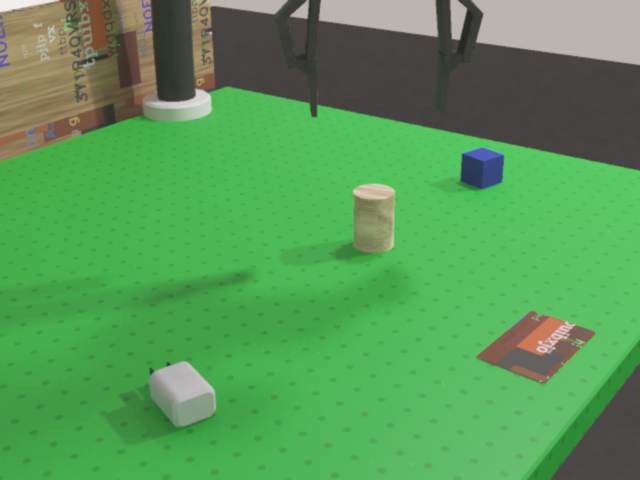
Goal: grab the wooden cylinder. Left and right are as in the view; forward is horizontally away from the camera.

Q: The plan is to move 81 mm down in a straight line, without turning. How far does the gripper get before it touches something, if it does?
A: All the way
